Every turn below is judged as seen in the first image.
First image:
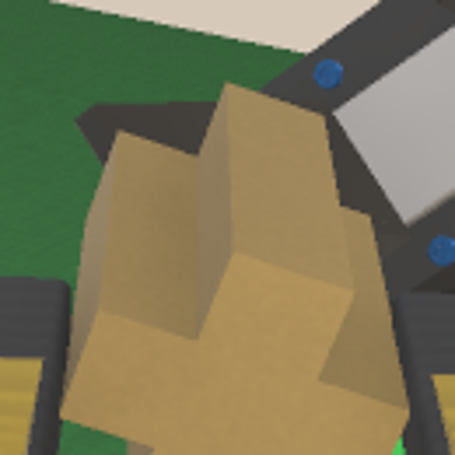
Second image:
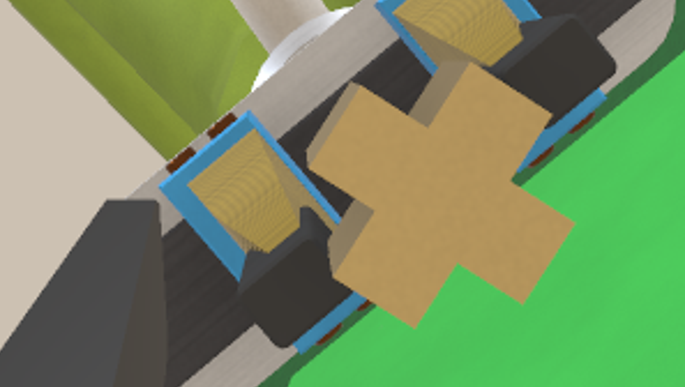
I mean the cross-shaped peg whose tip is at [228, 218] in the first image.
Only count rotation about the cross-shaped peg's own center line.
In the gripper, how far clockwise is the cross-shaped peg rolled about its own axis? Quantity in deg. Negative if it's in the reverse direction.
17
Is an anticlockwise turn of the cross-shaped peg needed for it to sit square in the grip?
yes
